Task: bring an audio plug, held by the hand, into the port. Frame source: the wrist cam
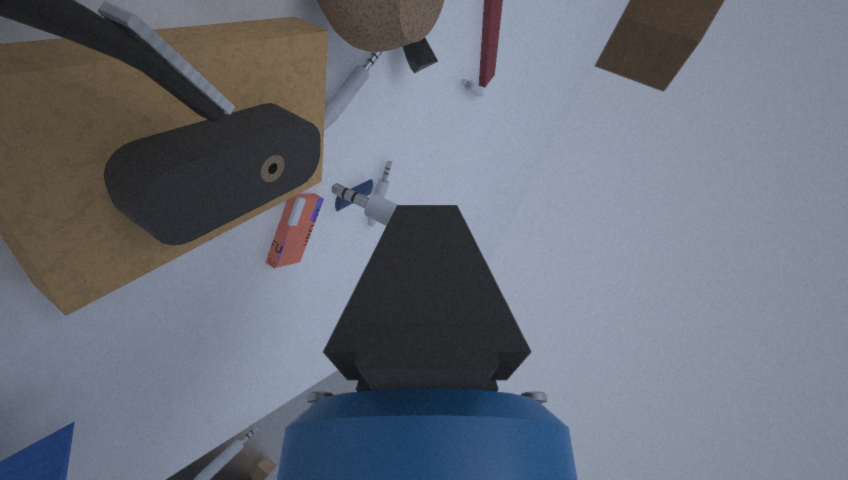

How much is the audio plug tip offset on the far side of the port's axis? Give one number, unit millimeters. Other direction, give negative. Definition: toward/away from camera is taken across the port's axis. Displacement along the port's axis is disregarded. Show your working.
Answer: Tip at [333, 187], port at [272, 168]
Gap along the axis ≈ 19.7 mm
Pushed straight in, it lands at [287, 160]
Its miss has a component of 8.4 px to the far side
Scale that way ≈ 2.15 px/mm
Offset = 8.4 / 2.15 = 3.9 mm
So: 3.9
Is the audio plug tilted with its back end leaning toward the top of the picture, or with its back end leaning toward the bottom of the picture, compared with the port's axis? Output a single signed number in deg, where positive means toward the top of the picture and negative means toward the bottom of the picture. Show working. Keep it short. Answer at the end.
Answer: Tip at [333, 187]
20 mm back along its center line: [388, 213]
If it were straight, that would be at [385, 217]
The difference has a component of 4.9 px toward the top of the picture
At about 3.39 px/mm, that's 4.9 / 3.39 = 1.4 mm
Its back end leans asin(1.4 / 20) = 4° that way, so its tip points toward the bottom of the picture
So: 4
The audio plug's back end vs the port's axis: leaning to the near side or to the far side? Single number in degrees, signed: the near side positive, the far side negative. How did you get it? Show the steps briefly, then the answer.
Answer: Tip at [333, 187]
20 mm back along its center line: [388, 213]
If it were straight, that would be at [385, 217]
The difference has a component of 0.4 px to the far side
At about 1.35 px/mm, that's 0.4 / 1.35 = 0.3 mm
Its back end leans asin(0.3 / 20) = 1° that way, so its tip points to the near side
So: -1
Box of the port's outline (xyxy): [268, 163, 277, 174]
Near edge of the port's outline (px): [269, 166]
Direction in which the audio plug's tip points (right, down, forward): [-0.87, -0.41, 0.27]
